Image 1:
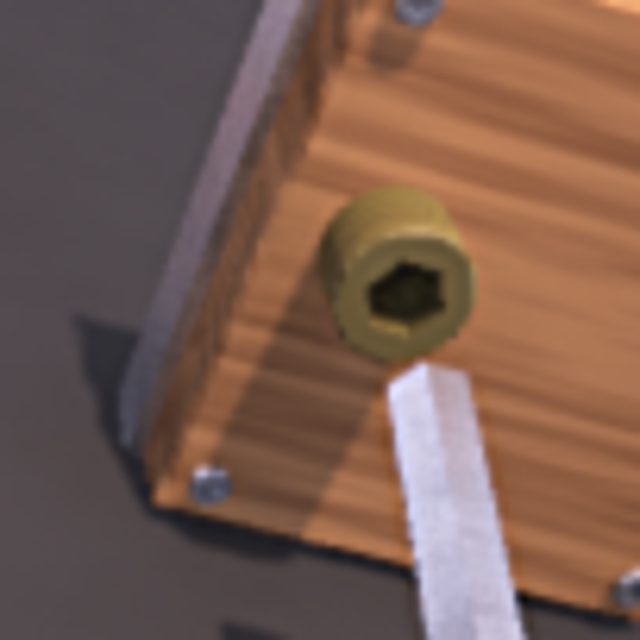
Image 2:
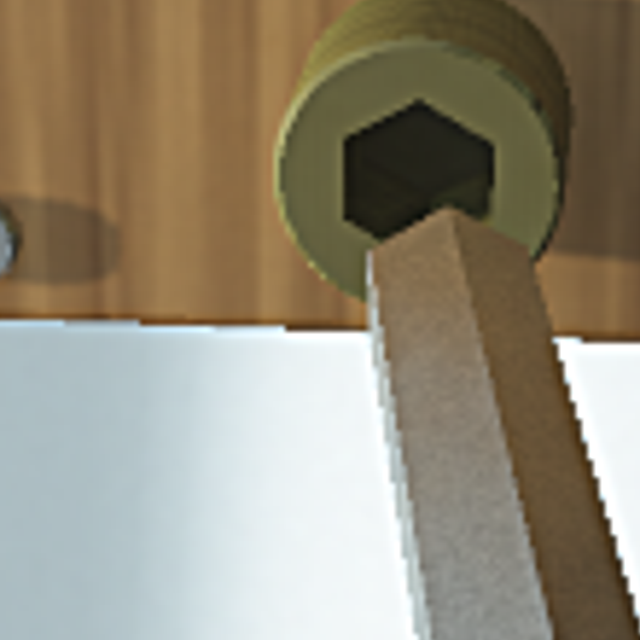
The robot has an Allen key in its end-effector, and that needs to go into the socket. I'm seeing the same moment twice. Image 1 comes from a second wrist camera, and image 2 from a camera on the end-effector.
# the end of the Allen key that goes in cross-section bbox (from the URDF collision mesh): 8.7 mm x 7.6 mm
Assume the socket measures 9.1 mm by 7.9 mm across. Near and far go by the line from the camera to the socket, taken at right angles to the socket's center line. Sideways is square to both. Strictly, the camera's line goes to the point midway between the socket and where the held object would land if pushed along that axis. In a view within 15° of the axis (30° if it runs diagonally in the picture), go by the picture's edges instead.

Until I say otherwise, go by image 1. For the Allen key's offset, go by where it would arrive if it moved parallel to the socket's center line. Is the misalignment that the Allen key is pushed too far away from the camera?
Yes

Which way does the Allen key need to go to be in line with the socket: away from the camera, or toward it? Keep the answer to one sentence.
It needs to go toward the camera.

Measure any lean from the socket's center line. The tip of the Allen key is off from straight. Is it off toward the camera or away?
toward

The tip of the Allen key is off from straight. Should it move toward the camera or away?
away

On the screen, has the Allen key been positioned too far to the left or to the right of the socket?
It has been positioned too far to the left.

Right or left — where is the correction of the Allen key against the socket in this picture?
Right
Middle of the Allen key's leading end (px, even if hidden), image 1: (427, 393)
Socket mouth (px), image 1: (405, 298)
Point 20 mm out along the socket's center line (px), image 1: (446, 392)
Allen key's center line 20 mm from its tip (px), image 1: (453, 529)
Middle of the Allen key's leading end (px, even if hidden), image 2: (447, 287)
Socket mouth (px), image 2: (418, 181)
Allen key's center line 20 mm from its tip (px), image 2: (489, 475)
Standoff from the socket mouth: 1.56 cm
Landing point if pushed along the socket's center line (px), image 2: (469, 178)
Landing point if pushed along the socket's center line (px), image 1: (397, 321)
